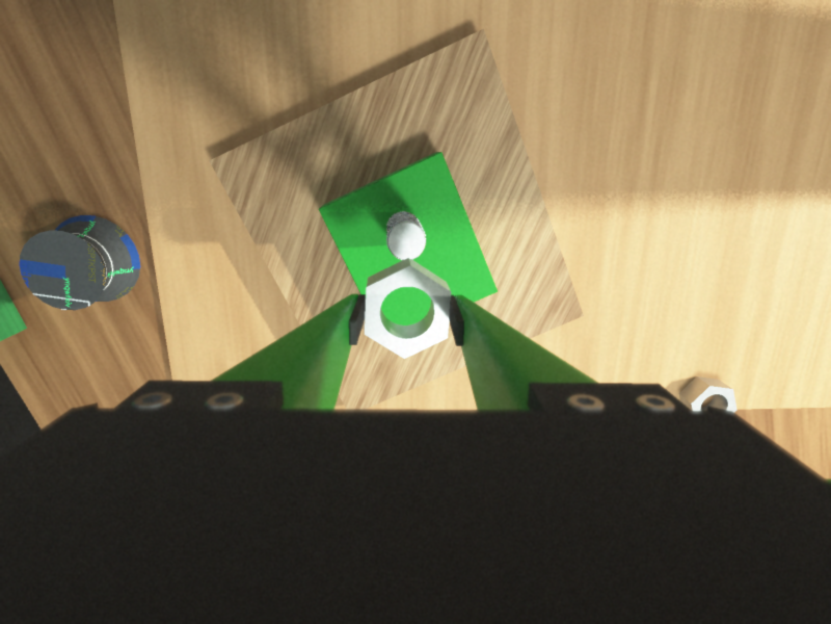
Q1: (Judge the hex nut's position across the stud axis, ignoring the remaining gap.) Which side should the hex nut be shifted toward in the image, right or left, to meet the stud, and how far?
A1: Right, 1.9 mm

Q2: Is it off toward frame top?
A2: No

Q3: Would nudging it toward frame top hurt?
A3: No
